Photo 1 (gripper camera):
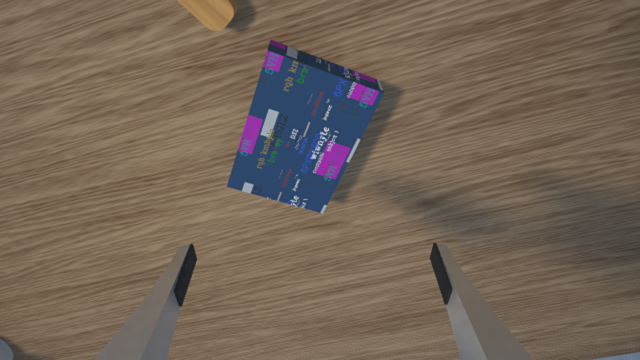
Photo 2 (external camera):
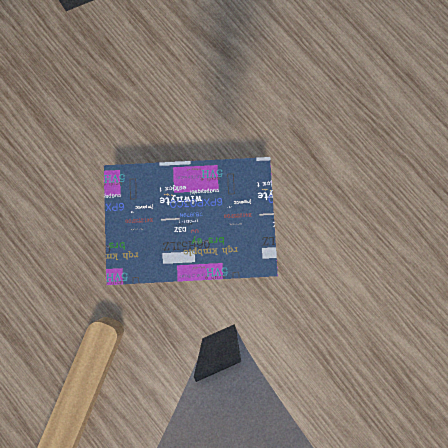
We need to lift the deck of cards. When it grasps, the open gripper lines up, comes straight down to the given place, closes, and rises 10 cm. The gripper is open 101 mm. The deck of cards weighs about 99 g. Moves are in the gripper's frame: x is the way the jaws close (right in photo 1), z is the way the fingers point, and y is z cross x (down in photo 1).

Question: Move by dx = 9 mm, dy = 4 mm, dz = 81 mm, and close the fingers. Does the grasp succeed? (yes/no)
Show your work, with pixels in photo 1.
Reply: Open fingertips: (244, 155) and (411, 155)
Their height above the table: 24 mm
Way in: clear.
Between the pads: nothing. They close 5 mm short of it.
Answer: no
